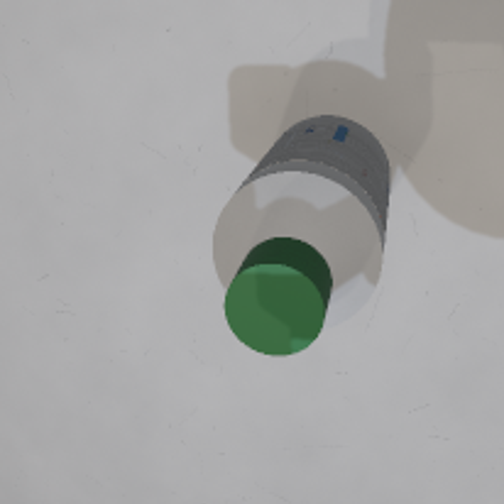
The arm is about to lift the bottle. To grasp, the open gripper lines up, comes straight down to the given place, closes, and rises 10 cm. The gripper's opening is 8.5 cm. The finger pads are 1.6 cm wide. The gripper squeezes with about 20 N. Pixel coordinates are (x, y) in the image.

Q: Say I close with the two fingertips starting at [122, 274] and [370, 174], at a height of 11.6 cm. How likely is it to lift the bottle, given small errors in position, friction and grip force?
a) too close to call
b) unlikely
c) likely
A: b
